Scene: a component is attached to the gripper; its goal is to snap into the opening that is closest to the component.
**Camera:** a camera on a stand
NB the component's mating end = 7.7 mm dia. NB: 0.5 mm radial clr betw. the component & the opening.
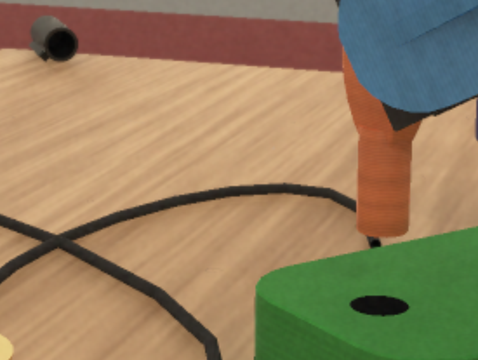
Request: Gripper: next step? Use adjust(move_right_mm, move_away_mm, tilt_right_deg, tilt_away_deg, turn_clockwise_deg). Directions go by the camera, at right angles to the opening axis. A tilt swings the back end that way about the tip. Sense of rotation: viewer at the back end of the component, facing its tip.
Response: adjust(0.0, 0.0, 0, 0, 0)
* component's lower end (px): (382,230)
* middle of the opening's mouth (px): (379,305)
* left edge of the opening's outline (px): (349,304)
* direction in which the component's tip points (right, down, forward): [-0.02, 0.98, 0.21]
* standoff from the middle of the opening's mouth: 11.6 mm
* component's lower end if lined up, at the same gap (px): (382,230)
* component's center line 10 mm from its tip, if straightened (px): (384,164)
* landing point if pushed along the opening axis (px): (379,305)
